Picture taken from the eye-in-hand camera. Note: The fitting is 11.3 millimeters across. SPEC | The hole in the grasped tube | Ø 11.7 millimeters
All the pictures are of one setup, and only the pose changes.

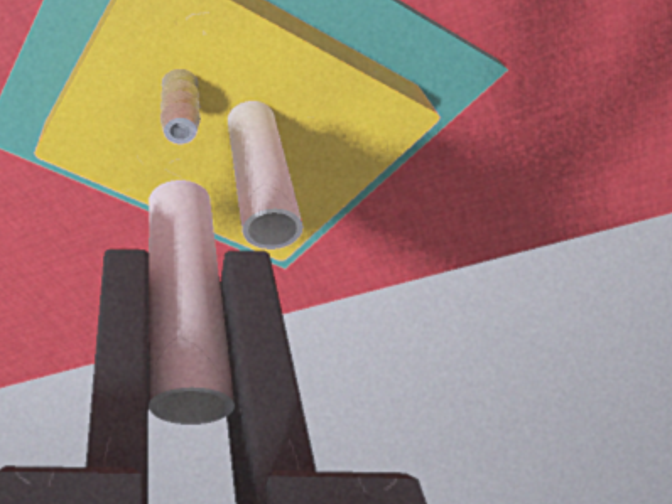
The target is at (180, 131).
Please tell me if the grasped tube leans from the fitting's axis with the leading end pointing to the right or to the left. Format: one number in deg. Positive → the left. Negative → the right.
2

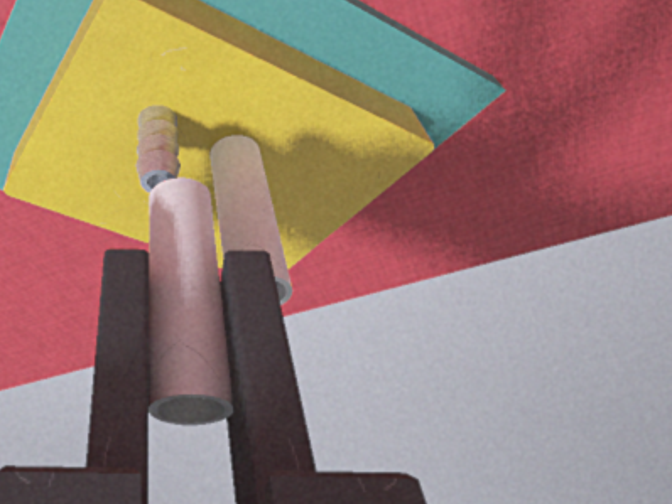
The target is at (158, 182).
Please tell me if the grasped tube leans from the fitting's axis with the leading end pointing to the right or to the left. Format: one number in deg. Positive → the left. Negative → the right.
0

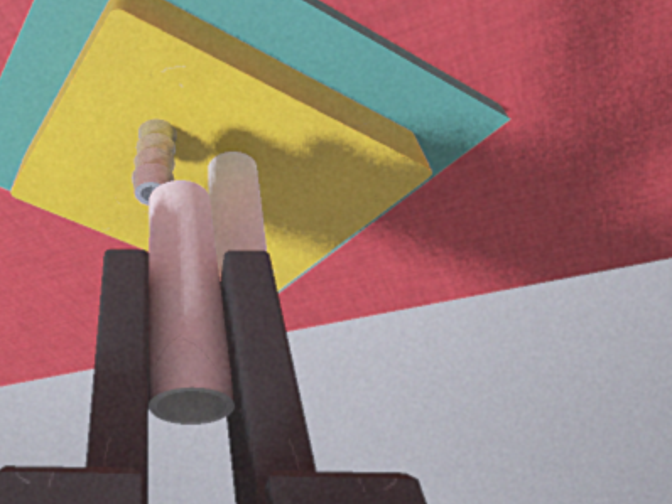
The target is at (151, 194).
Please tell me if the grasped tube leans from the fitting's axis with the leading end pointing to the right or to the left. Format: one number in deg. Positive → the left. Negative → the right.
4
